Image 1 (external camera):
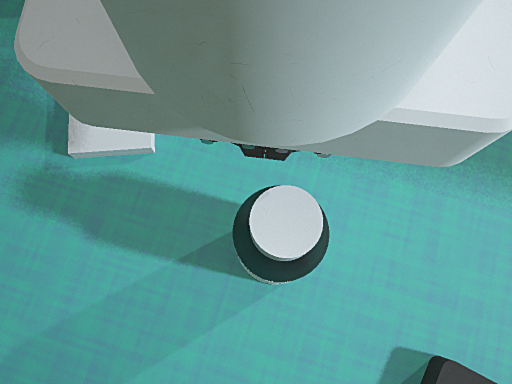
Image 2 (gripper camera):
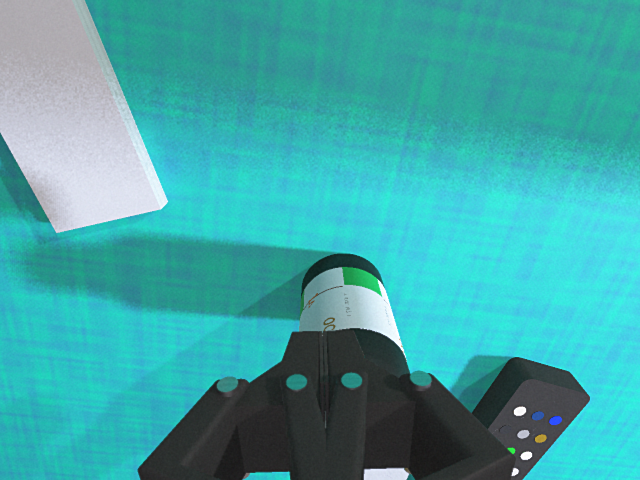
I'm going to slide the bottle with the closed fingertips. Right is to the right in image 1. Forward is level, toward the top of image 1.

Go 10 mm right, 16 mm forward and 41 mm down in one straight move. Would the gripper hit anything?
No
